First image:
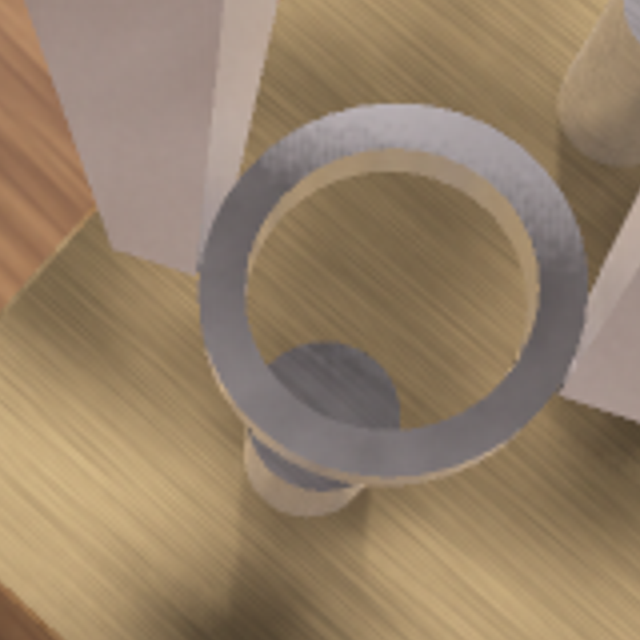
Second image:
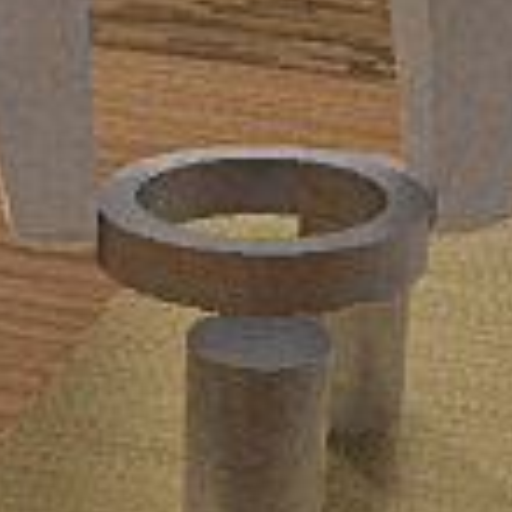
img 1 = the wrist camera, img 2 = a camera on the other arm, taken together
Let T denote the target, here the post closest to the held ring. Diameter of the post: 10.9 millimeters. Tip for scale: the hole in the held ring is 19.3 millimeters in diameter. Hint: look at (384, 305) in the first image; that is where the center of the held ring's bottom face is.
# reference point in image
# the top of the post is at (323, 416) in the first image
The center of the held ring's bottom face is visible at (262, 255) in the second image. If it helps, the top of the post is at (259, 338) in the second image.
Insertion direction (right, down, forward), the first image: [0.14, 0.05, 0.99]
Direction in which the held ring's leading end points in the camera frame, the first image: [0.15, 0.09, 0.98]
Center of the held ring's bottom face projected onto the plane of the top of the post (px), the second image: (260, 295)
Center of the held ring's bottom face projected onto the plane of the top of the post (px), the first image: (380, 315)
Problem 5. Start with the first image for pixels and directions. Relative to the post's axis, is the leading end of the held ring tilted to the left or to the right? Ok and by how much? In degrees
1 deg right
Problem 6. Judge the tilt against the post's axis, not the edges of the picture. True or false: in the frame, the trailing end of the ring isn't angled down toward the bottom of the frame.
True
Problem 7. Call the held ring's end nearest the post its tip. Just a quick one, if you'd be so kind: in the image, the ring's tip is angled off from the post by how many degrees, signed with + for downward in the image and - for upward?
+2°
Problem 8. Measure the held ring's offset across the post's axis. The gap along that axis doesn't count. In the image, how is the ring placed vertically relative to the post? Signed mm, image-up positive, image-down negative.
+7.2 mm
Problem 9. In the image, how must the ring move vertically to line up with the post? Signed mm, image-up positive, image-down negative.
-7.2 mm
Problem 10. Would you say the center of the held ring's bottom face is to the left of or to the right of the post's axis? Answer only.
Right
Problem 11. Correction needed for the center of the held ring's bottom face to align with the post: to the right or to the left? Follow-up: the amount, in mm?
4.1 mm left
